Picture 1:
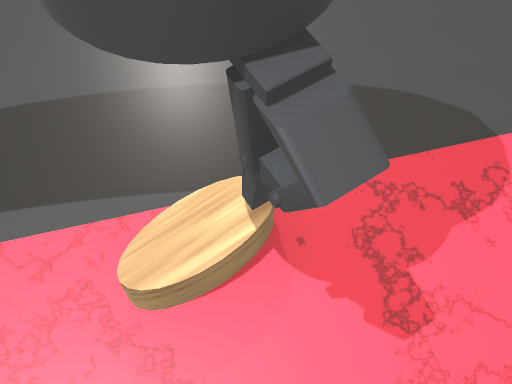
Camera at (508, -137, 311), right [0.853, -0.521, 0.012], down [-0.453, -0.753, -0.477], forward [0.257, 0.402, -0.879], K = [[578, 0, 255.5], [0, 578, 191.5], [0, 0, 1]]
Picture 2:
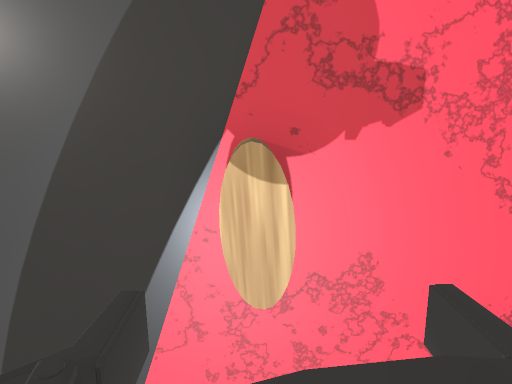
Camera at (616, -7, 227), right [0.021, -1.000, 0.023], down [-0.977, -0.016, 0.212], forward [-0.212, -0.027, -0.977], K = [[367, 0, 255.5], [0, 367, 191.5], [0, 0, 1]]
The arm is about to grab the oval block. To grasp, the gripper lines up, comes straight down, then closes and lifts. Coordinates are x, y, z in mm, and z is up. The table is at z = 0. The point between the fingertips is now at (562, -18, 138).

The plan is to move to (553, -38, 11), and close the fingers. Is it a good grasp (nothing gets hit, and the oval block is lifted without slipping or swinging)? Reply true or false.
false

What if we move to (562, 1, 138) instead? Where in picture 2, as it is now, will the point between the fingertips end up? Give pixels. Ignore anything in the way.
(213, 317)

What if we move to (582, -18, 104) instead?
(279, 213)

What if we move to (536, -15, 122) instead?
(269, 363)

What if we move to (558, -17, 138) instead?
(280, 331)

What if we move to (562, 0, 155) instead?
(211, 360)

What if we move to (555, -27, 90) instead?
(296, 268)
